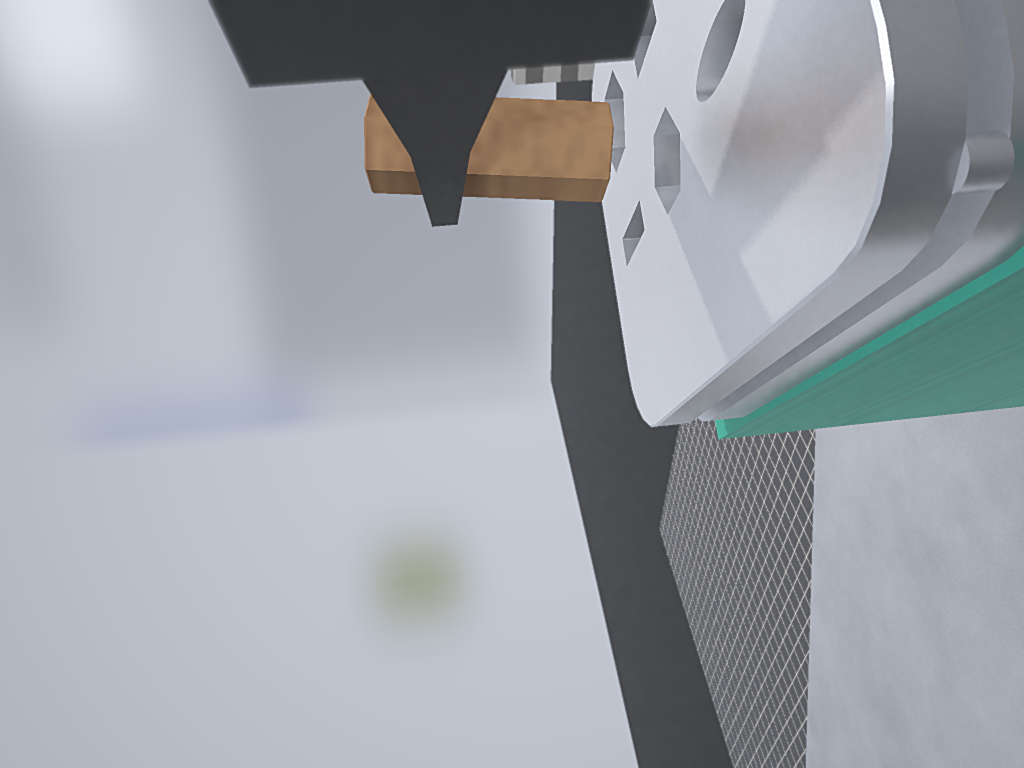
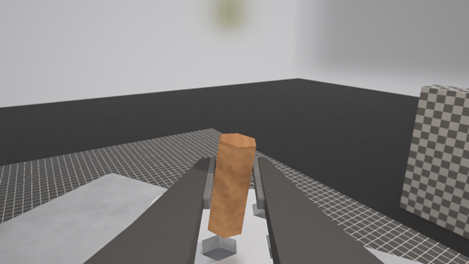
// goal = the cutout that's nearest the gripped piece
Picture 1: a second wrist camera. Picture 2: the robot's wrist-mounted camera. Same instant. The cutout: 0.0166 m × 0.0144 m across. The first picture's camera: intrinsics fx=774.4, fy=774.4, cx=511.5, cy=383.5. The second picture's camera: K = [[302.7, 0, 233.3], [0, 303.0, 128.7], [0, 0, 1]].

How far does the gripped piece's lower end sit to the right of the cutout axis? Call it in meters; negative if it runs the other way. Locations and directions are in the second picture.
+0.002
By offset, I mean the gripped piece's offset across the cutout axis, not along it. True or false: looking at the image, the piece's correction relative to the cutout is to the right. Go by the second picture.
False
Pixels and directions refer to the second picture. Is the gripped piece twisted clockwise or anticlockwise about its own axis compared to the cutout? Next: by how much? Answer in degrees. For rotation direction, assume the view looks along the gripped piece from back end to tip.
clockwise, 1°
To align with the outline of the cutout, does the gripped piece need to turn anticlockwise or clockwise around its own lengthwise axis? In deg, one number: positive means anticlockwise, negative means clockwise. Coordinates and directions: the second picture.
+1
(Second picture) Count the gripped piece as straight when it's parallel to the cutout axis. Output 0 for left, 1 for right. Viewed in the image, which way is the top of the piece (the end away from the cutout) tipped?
1
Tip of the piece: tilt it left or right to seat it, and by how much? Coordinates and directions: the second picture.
Right by 8°
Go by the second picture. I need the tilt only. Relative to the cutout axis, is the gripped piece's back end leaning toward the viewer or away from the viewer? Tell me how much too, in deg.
0°
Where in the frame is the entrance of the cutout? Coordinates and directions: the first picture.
(666, 161)
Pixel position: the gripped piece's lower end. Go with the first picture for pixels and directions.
(606, 153)
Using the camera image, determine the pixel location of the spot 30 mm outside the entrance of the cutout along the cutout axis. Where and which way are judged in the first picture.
(477, 177)
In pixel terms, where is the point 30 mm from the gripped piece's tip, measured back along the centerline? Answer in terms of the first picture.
(416, 145)
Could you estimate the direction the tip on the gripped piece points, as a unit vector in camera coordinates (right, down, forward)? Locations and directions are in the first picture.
[1.00, 0.03, 0.04]
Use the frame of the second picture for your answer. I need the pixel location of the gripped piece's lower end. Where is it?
(224, 226)
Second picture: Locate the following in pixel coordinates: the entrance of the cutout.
(218, 246)
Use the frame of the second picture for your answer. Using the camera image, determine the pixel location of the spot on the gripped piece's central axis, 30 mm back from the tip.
(234, 157)
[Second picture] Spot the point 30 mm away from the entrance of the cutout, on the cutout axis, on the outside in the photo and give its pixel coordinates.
(217, 180)
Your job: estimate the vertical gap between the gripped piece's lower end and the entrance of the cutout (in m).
0.009 m
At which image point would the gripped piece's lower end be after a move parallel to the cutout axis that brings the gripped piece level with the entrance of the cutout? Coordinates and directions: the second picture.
(224, 246)
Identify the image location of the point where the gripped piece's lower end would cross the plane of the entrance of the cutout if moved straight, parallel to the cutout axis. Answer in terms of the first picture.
(663, 148)
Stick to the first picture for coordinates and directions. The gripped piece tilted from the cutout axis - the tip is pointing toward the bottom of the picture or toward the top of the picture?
down
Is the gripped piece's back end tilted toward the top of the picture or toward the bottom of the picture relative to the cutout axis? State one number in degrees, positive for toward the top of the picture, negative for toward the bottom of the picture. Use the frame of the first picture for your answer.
+7
